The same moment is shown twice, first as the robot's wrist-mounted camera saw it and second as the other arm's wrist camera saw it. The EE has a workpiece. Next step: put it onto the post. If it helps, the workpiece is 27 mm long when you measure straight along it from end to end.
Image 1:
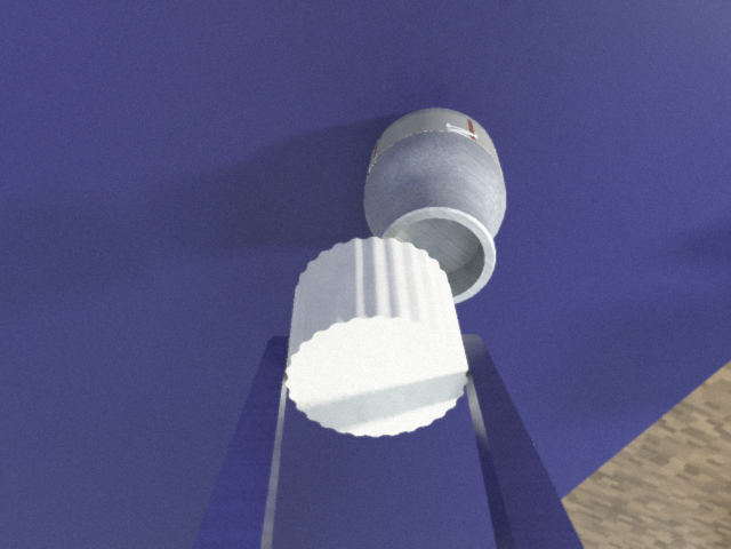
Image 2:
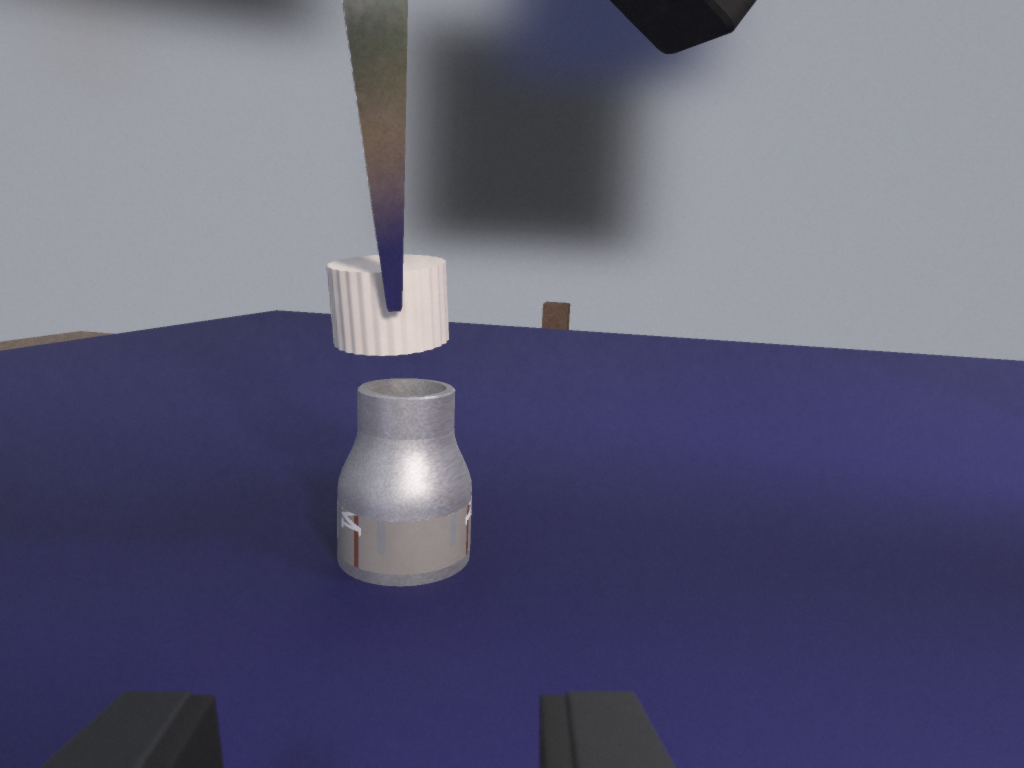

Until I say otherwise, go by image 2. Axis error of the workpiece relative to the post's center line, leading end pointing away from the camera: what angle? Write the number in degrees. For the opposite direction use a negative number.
6.9
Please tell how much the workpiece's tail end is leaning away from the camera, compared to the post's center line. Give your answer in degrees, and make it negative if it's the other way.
-6.9
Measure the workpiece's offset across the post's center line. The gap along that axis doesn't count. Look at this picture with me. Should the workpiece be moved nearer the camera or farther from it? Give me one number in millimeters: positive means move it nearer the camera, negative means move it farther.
+16 mm
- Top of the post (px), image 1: (435, 261)
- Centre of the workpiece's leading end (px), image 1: (372, 300)
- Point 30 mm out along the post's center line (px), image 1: (437, 333)
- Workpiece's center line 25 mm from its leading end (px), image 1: (376, 375)
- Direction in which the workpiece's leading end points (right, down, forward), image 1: [-0.02, -0.63, 0.78]
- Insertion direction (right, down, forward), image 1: [0.09, -0.56, 0.82]
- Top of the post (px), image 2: (406, 387)
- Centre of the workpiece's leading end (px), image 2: (392, 339)
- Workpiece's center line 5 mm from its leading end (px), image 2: (391, 326)
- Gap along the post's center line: 14 mm
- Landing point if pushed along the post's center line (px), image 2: (391, 378)
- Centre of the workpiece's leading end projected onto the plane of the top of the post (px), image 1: (376, 270)
